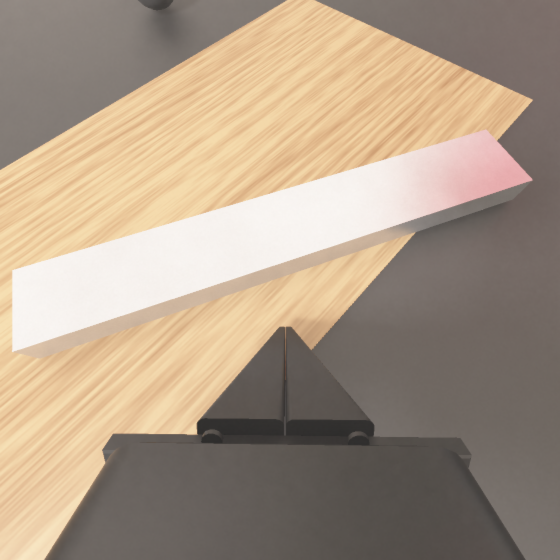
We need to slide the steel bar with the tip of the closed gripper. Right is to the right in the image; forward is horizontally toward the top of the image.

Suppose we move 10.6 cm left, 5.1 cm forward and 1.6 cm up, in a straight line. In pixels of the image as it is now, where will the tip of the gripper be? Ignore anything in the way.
(64, 222)

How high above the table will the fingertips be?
2.2 cm

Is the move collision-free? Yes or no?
No
